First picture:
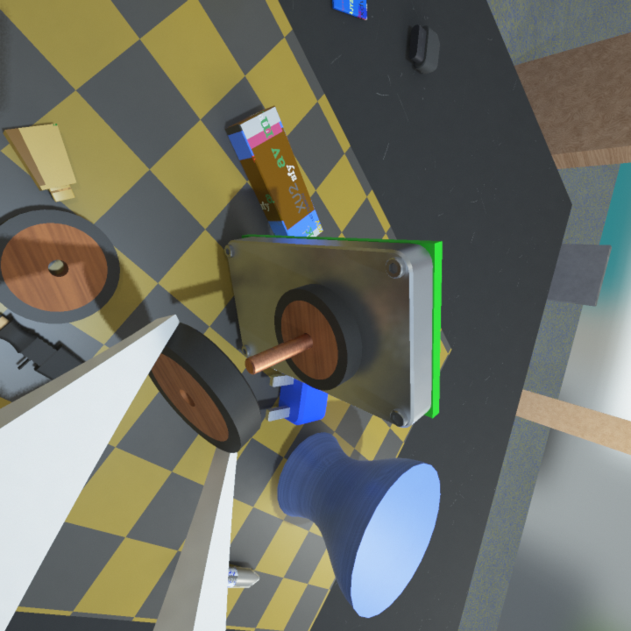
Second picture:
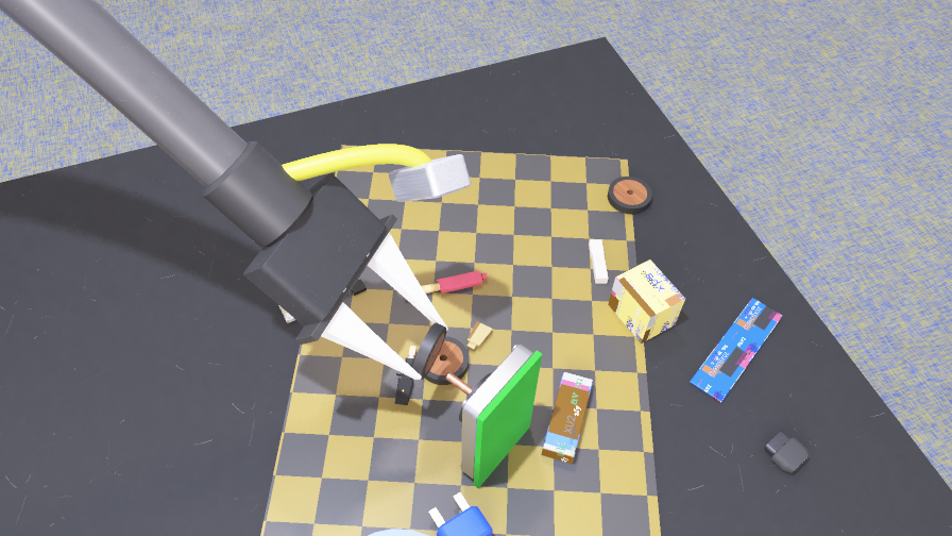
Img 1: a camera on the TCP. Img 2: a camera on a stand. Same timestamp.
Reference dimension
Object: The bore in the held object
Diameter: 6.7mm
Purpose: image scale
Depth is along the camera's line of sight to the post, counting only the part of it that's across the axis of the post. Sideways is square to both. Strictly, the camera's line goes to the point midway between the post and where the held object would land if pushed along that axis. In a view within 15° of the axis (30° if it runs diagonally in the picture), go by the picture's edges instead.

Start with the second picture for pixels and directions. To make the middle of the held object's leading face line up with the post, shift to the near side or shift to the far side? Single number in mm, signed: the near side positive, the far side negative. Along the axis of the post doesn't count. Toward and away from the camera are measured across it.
-3.8
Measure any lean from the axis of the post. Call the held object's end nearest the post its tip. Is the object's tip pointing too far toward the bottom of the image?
No
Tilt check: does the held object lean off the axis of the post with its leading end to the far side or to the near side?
Far side
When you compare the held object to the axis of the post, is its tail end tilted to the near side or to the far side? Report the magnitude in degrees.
Near side, 12°
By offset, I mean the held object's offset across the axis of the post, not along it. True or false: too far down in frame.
False
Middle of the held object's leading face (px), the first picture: (210, 378)
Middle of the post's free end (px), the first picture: (249, 366)
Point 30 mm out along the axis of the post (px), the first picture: (168, 403)
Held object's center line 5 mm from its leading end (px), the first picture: (198, 388)
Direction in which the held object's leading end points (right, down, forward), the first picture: [0.59, -0.53, 0.61]
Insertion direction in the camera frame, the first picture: [0.72, -0.29, 0.63]
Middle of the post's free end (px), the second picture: (448, 375)
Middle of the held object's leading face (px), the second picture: (434, 353)
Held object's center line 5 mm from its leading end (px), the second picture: (428, 350)
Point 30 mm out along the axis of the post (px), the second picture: (418, 353)
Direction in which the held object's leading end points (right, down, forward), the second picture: [0.90, 0.41, -0.13]
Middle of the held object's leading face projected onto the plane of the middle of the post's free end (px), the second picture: (452, 366)
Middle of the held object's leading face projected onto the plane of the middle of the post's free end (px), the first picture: (257, 358)
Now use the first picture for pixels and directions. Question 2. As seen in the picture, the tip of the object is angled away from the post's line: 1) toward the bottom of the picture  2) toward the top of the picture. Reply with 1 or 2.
2
